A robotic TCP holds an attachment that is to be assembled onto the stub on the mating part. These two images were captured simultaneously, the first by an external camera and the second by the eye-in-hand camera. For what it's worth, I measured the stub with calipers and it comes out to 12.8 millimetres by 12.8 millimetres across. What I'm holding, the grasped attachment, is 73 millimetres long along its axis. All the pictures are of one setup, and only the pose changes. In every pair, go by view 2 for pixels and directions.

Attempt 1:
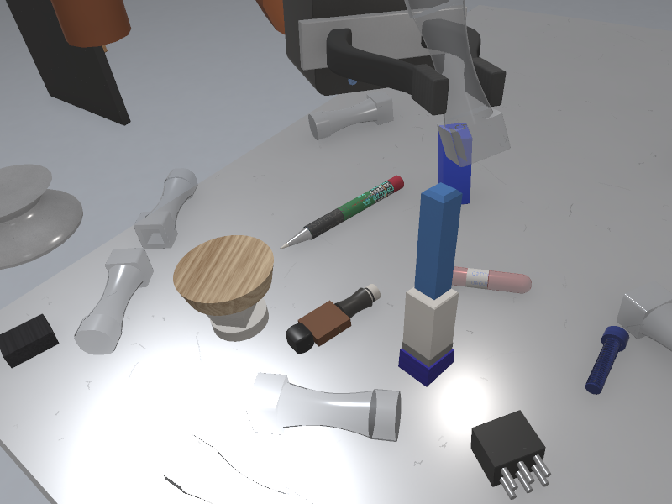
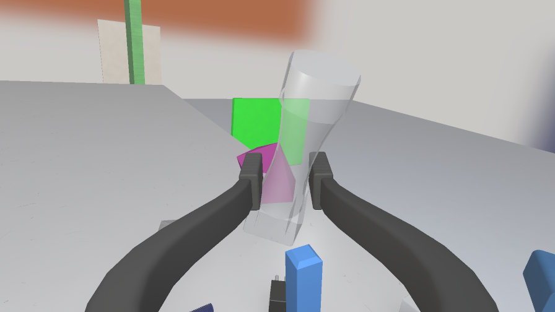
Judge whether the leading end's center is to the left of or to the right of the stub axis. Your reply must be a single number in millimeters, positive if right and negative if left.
-13.8
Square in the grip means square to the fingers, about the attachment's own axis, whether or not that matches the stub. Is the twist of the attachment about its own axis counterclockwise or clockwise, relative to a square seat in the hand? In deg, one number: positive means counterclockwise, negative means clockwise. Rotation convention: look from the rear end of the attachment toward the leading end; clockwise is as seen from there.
-11
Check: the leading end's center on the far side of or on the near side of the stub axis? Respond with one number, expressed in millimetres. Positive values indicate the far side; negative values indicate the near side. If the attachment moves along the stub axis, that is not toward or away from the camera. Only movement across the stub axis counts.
2.6
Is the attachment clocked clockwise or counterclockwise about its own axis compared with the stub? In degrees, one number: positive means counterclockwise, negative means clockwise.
-33
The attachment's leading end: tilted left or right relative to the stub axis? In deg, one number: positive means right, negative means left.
-15
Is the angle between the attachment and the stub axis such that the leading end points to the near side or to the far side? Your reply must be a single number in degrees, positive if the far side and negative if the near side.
16

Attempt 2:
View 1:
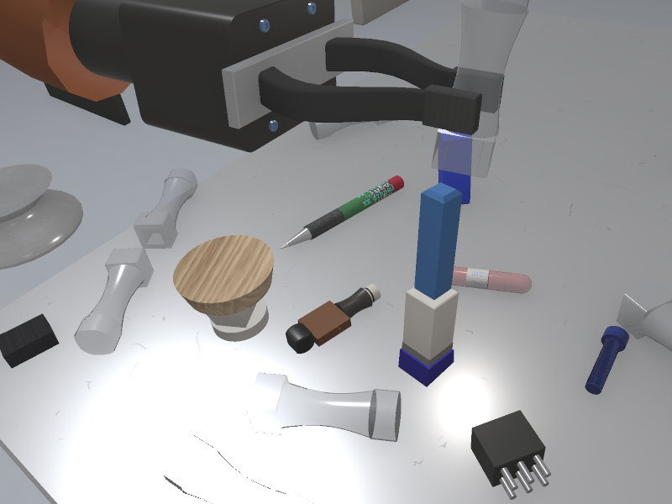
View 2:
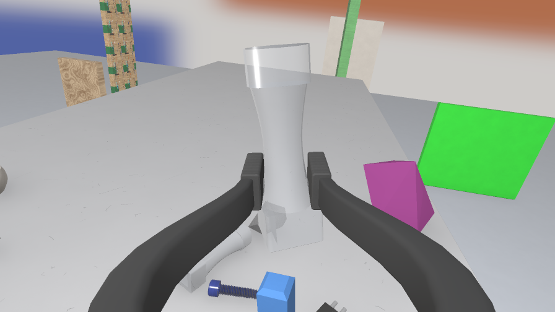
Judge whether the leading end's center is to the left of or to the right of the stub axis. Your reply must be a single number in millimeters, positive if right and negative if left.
5.8
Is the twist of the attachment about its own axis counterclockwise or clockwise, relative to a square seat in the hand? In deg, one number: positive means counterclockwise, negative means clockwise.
16
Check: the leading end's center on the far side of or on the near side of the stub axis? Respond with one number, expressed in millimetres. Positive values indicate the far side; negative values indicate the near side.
9.2
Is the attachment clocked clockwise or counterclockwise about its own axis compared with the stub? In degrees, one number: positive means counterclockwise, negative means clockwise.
32
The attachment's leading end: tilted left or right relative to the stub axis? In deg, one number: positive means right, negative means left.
3
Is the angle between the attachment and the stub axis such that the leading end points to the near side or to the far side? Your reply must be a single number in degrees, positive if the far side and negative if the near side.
-4

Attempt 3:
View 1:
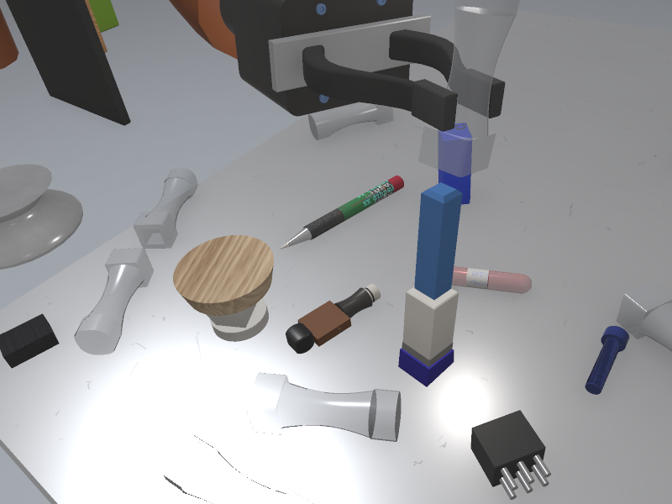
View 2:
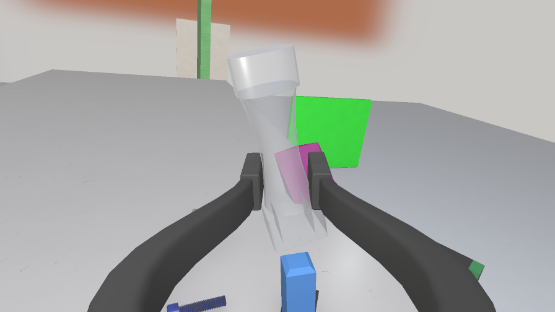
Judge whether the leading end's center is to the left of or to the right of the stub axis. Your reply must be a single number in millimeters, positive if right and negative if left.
-1.3
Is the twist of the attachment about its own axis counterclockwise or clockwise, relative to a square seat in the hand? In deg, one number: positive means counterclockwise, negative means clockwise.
15
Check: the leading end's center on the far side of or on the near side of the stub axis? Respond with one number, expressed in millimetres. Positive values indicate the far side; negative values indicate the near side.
4.1
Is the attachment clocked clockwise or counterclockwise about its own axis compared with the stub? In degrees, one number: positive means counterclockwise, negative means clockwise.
3
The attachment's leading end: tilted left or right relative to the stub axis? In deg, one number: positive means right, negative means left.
9
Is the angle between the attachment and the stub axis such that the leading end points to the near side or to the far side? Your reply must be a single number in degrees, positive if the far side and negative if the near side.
2
